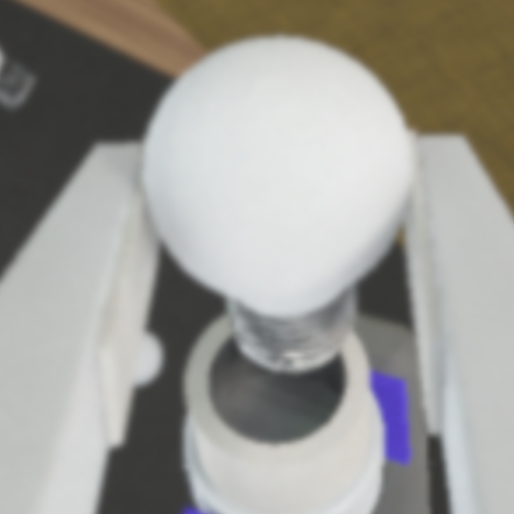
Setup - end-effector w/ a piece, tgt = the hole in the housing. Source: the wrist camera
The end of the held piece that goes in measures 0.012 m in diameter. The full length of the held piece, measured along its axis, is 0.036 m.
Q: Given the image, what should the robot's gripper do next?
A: Shift the piece 2 mm left and 4 mm toward the camera. Then guide it straight in.
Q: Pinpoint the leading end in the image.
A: [293, 318]
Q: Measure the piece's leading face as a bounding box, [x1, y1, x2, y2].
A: [232, 265, 353, 373]
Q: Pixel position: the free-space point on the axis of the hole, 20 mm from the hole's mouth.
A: [266, 277]
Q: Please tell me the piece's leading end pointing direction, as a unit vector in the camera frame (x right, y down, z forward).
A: [-0.02, 0.55, 0.84]
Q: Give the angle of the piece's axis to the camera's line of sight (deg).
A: 28 deg
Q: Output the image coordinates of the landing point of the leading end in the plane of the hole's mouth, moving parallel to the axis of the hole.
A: [295, 340]
